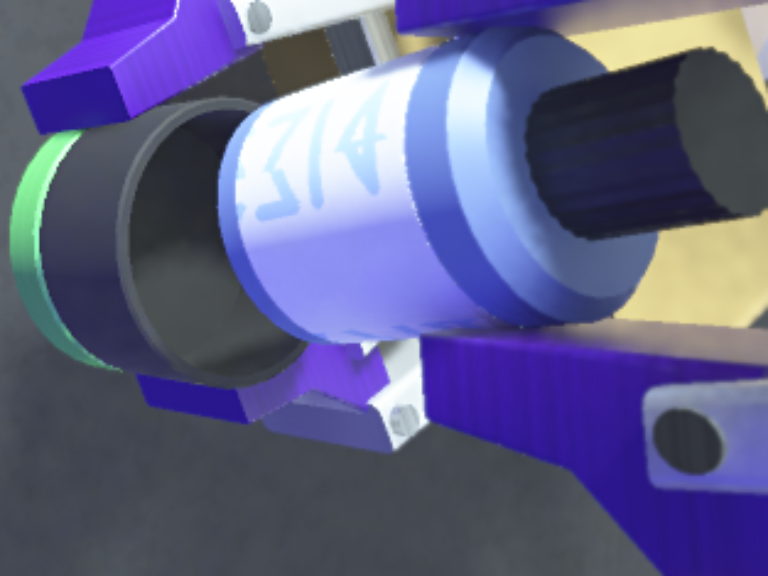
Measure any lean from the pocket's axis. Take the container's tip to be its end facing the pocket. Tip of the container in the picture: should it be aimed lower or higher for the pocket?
higher
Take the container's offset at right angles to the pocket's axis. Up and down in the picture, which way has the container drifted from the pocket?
Up
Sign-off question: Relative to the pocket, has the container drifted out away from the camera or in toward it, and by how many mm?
In toward the camera, 5 mm
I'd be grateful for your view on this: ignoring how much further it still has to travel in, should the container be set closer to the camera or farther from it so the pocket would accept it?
farther
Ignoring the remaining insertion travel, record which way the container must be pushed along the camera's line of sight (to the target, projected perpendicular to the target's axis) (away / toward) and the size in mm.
Away, 5 mm
